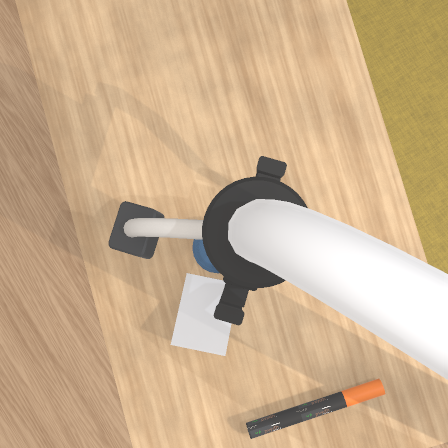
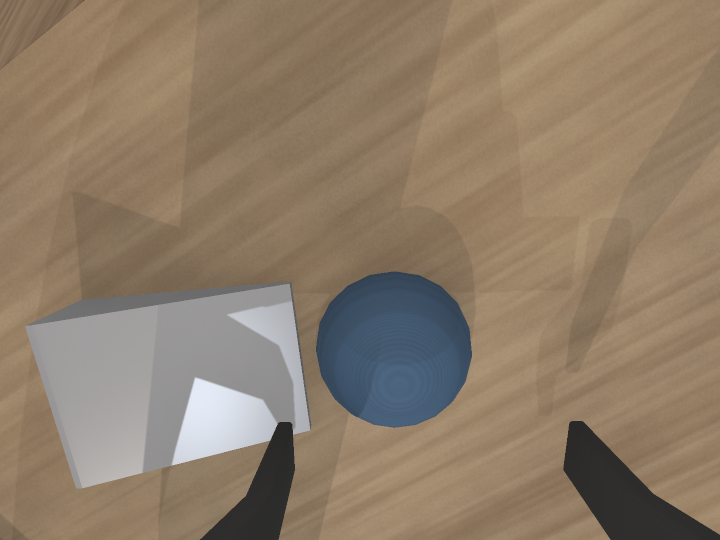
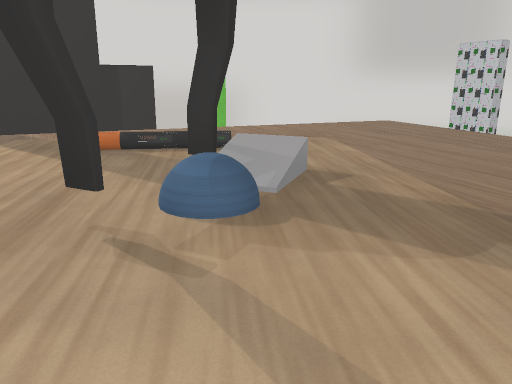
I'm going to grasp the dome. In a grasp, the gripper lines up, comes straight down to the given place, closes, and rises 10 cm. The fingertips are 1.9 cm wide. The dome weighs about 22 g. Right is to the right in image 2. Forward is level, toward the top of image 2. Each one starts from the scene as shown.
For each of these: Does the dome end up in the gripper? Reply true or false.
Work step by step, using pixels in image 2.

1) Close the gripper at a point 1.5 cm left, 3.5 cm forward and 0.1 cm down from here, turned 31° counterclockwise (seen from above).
Open fingertips: (265, 409) and (513, 268)
Their height above the table: 1.7 cm
Way in: clear.
The fingers overlap it by 0.9 cm from their tips.
They meet a corner or a slope.
That's too steep for friction to hold.
Answer: false

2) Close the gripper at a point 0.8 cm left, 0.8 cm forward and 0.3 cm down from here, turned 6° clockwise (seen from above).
Open fingertips: (268, 407) and (537, 431)
Their height above the table: 1.5 cm
Way in: clear.
The fingers overlap it by 0.9 cm from their tips.
They meet a corner or a slope.
That's too steep for friction to hold.
Answer: false
